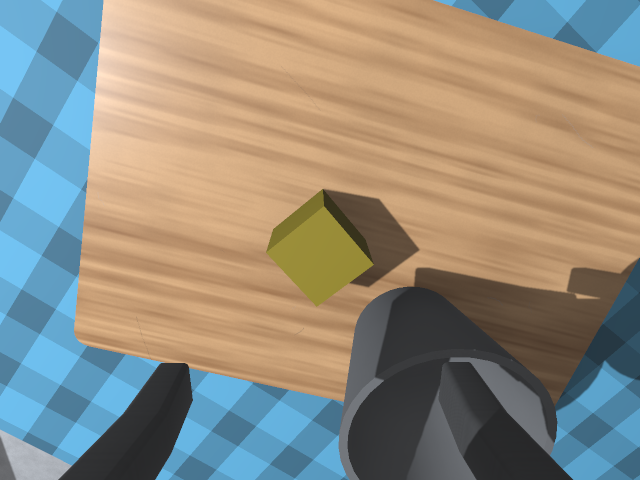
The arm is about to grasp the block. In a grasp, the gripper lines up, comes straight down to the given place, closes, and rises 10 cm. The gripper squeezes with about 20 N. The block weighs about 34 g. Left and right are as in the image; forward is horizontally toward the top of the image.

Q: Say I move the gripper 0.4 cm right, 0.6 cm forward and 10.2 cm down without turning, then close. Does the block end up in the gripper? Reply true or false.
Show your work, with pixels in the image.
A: Open fingertips: (256, 238) and (393, 238)
Their height above the table: 0.8 cm
Way in: clear.
The fingers overlap it by 2.5 cm from their tips.
Width at the pads: 4.6 cm
Once gripped, the pads press on it head-on.
Weight: about 34 g
Center of mass: (319, 245), 0.1 cm horizontally from the middle of where it's gripped
The pads can hold that.
Answer: true

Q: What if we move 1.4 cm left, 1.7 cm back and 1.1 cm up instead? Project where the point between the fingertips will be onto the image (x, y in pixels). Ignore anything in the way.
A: (262, 463)

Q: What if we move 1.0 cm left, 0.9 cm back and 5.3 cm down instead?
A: (290, 314)

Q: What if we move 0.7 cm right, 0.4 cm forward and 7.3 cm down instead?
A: (333, 263)

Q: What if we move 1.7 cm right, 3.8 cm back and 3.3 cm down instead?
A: (360, 408)
